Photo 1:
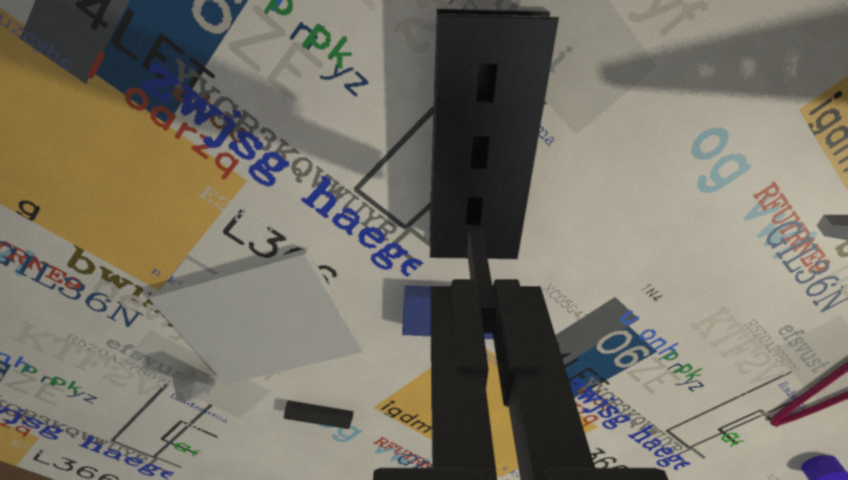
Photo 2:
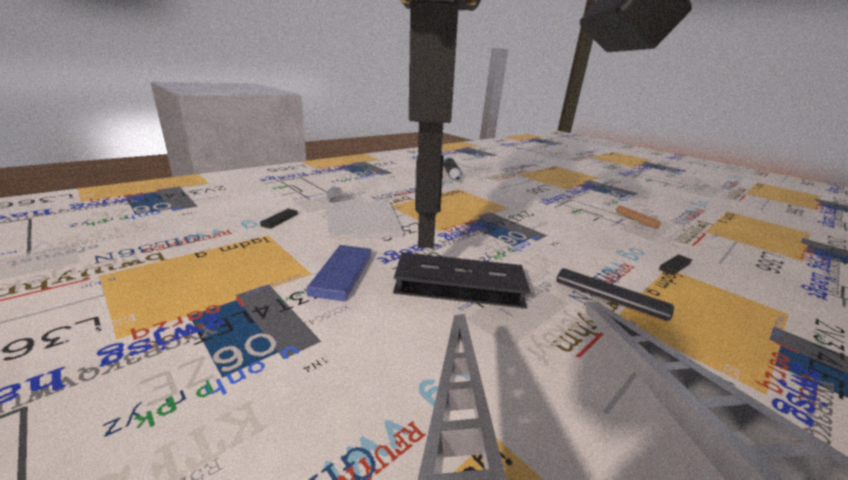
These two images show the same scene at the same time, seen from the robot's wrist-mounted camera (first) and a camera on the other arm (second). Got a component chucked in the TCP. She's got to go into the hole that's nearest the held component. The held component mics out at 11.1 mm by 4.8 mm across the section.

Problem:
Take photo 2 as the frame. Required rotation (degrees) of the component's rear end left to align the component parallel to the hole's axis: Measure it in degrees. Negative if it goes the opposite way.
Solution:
-2.2

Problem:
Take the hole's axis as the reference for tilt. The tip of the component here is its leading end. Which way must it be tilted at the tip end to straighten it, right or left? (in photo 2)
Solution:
left

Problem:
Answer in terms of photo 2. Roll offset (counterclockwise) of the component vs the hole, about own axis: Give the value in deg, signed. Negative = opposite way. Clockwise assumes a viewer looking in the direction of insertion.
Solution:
1.3

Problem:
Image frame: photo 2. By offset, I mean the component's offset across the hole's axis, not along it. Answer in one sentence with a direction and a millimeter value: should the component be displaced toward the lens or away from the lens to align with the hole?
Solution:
It should be displaced 1.0 mm toward the lens.

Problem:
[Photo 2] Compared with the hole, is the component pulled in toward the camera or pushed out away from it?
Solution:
Pushed out

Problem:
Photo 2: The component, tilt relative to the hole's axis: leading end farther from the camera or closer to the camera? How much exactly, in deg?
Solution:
closer, 0.2°

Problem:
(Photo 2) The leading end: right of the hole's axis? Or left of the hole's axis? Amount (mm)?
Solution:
left, 3.9 mm

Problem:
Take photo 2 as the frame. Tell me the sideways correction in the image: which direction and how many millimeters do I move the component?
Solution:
Right, 3.9 mm
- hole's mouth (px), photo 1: (474, 211)
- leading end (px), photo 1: (474, 241)
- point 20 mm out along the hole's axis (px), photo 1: (479, 242)
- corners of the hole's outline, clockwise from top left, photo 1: (467, 197), (483, 197), (480, 225), (465, 225)
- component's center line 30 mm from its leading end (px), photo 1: (483, 301)
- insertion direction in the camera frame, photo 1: [0.00, -0.56, 0.83]
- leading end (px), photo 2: (425, 246)
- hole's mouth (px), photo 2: (429, 265)
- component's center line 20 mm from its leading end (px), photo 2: (427, 219)
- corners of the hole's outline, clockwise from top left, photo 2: (421, 262), (438, 264), (438, 268), (420, 266)
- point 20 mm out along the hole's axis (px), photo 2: (432, 240)
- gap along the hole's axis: 14.0 mm
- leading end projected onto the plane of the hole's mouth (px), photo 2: (424, 264)
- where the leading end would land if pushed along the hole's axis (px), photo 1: (471, 220)
